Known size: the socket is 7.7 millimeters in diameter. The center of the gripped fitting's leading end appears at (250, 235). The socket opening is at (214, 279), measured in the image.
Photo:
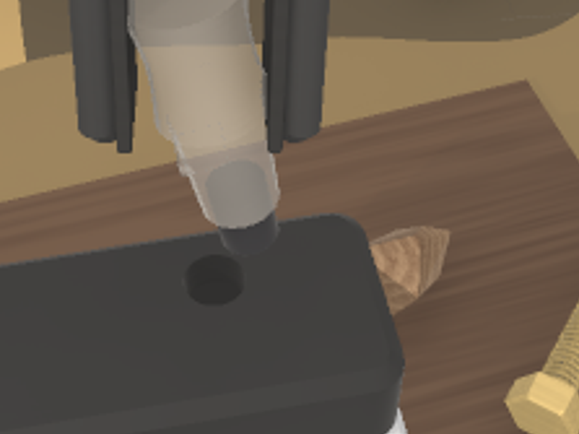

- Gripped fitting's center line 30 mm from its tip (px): (191, 25)
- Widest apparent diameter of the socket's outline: 63 px
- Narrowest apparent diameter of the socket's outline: 51 px
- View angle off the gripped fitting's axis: 46°
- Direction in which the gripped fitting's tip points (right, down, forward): [0.22, 0.71, 0.67]
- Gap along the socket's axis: 9.1 mm
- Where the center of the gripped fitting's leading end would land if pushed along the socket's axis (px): (252, 280)
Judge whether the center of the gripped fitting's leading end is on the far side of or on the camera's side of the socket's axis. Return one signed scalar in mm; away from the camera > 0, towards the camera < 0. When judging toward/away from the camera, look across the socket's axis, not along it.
-0.4
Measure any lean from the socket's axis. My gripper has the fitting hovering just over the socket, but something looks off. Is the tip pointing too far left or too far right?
Too far right.
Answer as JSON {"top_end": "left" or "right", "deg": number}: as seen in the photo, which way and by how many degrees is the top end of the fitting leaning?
{"top_end": "left", "deg": 10}
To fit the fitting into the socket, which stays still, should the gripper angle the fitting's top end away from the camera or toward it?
Angle the top end 7 degrees toward the camera.
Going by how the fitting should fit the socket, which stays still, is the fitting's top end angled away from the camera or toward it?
The top end is angled 7 degrees away from the camera.
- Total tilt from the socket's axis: 12°
